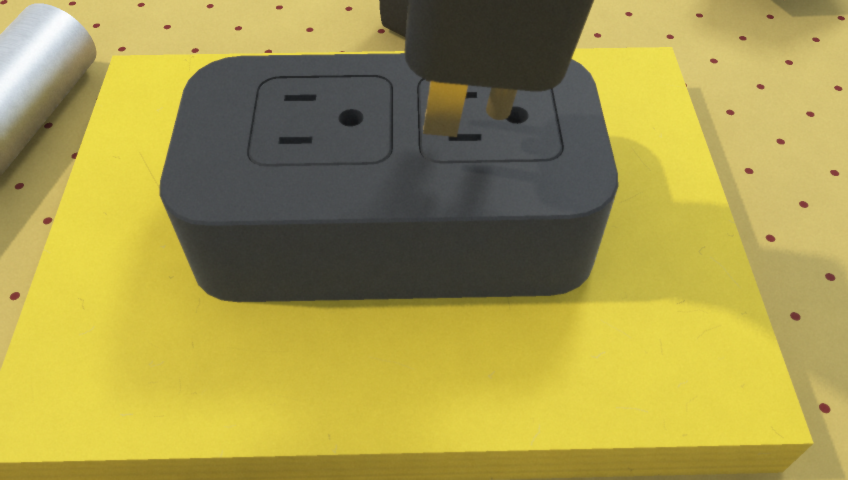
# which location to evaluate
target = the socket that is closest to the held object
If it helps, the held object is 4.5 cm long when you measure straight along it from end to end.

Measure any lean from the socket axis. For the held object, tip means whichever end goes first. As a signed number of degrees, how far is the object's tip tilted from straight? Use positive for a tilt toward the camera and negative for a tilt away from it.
-8°

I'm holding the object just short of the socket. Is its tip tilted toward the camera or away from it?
Away from the camera.

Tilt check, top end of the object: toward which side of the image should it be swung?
Left

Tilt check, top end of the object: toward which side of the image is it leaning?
Right

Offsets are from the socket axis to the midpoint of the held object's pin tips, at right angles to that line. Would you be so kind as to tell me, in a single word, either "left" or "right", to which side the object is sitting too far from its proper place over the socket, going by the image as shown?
left

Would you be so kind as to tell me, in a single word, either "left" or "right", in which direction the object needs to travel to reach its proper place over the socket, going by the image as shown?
right

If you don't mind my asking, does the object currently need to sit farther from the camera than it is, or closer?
farther

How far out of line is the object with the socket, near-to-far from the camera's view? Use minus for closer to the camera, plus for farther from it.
-8.7 mm

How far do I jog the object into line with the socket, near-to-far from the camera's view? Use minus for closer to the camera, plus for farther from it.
+8.7 mm

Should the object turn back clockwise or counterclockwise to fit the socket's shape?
counterclockwise

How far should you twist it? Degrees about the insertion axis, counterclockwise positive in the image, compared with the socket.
+3

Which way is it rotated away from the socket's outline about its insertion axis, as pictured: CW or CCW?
CW
